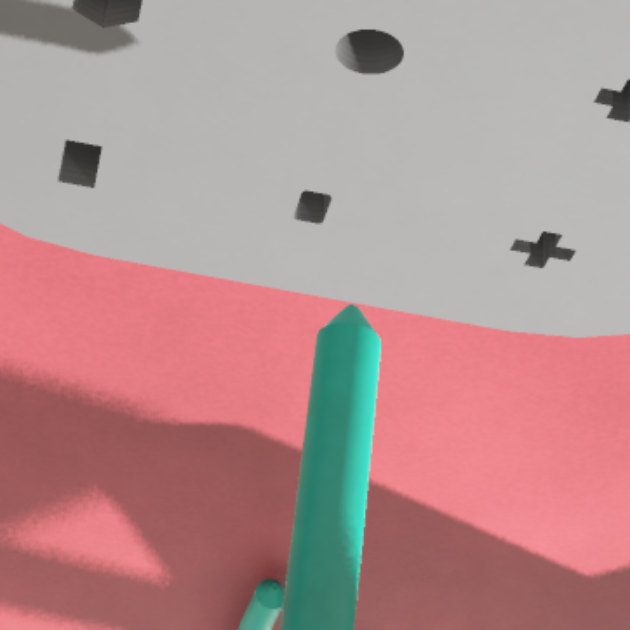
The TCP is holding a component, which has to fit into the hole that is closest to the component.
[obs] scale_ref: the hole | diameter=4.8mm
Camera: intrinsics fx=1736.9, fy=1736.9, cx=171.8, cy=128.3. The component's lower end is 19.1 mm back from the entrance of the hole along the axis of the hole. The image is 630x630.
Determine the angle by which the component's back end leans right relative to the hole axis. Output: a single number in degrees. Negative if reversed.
-2
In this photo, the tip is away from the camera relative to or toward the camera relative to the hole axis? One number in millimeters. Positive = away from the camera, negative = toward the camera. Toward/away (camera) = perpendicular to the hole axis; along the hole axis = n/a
3.6
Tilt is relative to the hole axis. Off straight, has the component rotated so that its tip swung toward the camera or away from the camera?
Away from the camera
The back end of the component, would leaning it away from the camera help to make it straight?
Yes
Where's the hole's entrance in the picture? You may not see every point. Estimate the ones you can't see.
(369, 52)
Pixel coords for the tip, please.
(352, 309)
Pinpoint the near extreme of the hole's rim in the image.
(370, 29)
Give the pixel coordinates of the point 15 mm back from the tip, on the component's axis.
(329, 514)
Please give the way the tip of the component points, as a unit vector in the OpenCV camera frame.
[0.16, -0.75, 0.64]
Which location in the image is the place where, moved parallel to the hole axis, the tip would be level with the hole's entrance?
(367, 85)
